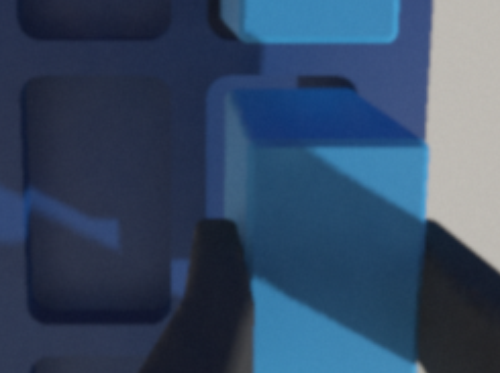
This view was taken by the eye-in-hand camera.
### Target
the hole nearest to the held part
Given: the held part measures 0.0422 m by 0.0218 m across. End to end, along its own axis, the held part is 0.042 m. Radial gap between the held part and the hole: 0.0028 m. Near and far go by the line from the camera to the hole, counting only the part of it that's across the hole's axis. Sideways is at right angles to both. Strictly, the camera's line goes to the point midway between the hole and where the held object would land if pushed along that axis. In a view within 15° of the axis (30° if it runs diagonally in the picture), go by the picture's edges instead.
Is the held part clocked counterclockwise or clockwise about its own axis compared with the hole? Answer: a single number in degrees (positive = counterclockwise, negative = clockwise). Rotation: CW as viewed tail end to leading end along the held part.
0
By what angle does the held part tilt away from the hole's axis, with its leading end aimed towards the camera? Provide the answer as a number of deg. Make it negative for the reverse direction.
0
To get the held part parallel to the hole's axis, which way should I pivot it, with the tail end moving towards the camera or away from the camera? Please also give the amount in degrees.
0 deg
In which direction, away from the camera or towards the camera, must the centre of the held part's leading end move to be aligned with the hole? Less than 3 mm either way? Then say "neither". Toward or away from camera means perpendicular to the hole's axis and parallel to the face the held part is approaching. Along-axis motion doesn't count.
neither
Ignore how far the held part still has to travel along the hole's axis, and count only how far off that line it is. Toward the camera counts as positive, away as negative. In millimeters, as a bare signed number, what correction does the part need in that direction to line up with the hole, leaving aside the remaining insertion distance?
-1.9
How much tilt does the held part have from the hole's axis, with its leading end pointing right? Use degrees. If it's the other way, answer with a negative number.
0
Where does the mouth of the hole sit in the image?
(280, 203)
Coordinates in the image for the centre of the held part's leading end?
(287, 209)
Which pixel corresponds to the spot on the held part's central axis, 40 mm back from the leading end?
(330, 302)
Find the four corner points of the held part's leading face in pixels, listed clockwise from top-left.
(230, 93), (350, 93), (341, 319), (227, 319)
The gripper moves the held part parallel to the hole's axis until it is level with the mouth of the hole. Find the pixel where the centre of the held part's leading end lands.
(280, 193)
